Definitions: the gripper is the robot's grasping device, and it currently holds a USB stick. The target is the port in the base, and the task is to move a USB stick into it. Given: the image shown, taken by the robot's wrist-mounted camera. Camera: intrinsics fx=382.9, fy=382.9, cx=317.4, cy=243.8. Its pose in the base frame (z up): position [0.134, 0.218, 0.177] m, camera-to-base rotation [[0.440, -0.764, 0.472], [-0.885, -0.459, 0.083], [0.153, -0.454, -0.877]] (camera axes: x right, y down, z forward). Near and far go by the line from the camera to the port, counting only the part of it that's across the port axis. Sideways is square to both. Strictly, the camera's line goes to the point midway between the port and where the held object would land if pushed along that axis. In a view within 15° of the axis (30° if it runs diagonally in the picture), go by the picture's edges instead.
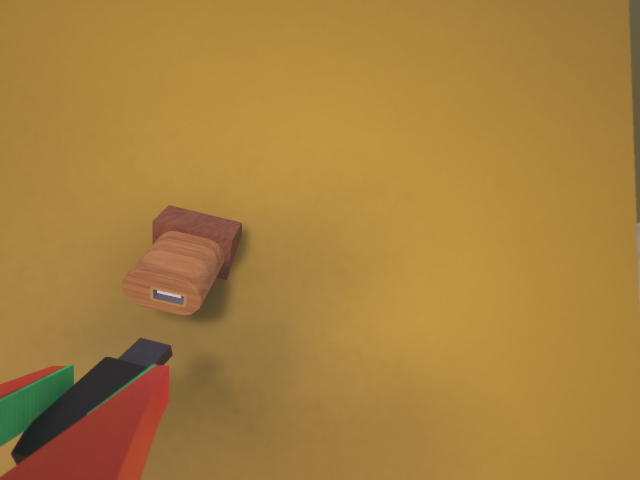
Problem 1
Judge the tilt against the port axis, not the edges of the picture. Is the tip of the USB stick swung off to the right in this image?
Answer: Yes.

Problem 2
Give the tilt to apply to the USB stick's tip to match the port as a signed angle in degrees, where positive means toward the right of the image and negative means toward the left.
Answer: -12°

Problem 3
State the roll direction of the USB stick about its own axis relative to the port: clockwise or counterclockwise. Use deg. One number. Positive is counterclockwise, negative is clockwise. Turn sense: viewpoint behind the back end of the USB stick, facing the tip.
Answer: +12

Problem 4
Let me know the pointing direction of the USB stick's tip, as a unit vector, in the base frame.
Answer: [0.86, 0.01, -0.51]

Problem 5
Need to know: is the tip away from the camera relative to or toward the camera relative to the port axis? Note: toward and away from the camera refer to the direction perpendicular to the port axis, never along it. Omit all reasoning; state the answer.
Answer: Toward

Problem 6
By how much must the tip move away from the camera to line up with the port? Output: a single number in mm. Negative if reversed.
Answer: +5.3

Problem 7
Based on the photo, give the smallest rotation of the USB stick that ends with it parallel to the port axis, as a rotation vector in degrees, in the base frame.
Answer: [7, 1, 11]
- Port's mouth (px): (168, 297)
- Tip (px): (156, 346)
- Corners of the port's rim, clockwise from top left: (152, 289), (183, 296), (183, 305), (152, 298)
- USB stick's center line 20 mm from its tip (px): (111, 391)
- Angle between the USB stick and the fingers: 32°
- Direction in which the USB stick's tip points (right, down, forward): [0.29, -0.43, 0.85]
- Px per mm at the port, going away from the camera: 1.9
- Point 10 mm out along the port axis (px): (157, 314)
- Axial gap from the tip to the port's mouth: 26.8 mm
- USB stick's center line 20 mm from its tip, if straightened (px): (126, 397)
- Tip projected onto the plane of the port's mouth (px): (186, 295)
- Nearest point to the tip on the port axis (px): (135, 347)
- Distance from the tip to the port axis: 7.8 mm
